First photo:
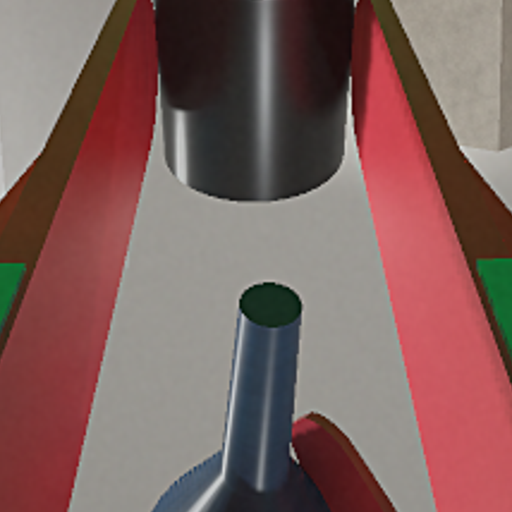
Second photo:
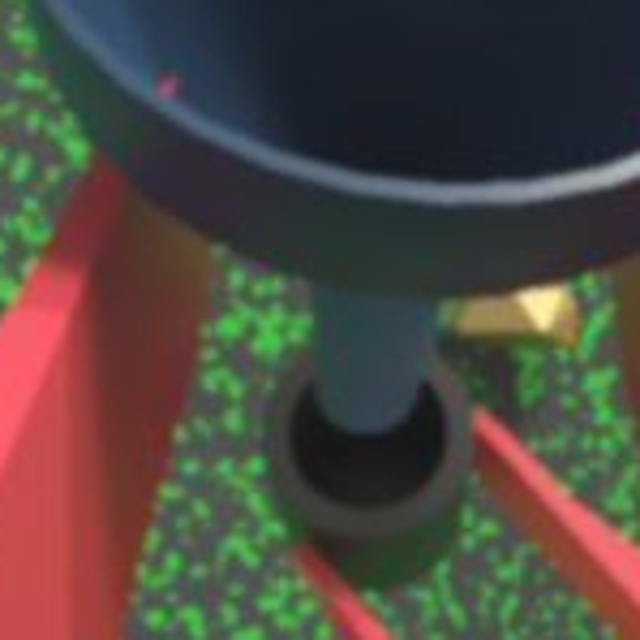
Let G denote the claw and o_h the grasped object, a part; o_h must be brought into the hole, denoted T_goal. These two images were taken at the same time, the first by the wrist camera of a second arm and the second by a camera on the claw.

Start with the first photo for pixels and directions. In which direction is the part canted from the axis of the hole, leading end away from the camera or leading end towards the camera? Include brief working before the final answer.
Leading end at (270, 304)
50 mm back along its center line: (251, 498)
If it were straight, that would be at (267, 489)
The difference has a component of 9.4 px towards the camera
At about 4.94 px/mm, that's 9.4 / 4.94 = 1.9 mm
Its rear end leans asin(1.9 / 50) = 2° that way, so its leading end points away from the camera
Answer: Away
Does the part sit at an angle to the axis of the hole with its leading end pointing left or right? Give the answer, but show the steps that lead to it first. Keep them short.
Leading end at (270, 304)
50 mm back along its center line: (251, 498)
If it were straight, that would be at (267, 489)
The difference has a component of 15.6 px left
At about 5.1 px/mm, that's 15.6 / 5.1 = 3.1 mm
Its rear end leans asin(3.1 / 50) = 4° that way, so its leading end points right
Answer: Right
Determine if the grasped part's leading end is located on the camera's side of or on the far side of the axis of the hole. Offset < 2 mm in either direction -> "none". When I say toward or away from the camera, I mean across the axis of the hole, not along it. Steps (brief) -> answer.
The first photo: leading end at (270, 304), hole at (254, 147)
The second photo: leading end at (366, 385), hole at (368, 431)
Let g be the gap along the axis, d the offset away from the first photo's camera, and s the offset to the right in the first photo
s ≈ 2.8 mm
In the first photo it looks 25.6 mm out along the axis: 0.84 g - 0.55 d + 0.01 s = 25.6
In the second photo it looks 4.7 mm out along the axis: 0.33 g + 0.76 d - 0.56 s = 4.7
Solving: g = 27.9 mm, d = -3.9 mm
Answer: Camera's side
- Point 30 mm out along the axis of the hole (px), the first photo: (254, 295)
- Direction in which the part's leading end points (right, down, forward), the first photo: [0.09, -0.89, -0.45]
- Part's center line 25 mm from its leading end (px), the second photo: (380, 276)
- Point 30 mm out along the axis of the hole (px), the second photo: (362, 335)
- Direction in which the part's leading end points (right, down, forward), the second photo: [-0.14, 0.41, 0.90]
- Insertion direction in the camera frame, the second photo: [-0.07, 0.41, 0.91]
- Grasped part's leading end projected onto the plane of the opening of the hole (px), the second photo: (371, 468)
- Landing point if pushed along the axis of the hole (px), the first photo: (273, 162)
